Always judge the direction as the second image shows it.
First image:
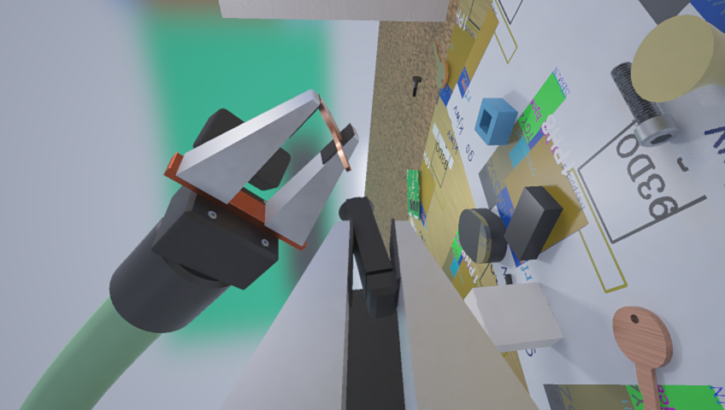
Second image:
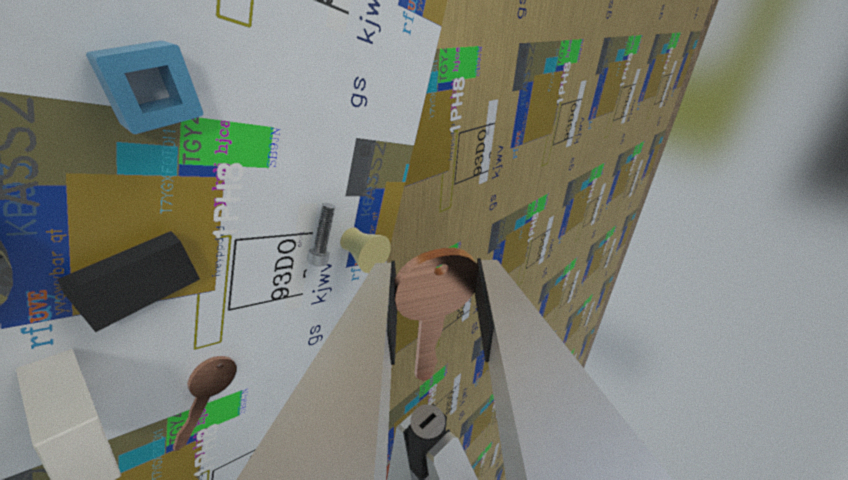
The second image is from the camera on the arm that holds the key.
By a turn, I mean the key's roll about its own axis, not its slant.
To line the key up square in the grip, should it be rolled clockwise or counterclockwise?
clockwise

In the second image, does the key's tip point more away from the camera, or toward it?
away

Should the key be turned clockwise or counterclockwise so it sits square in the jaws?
clockwise
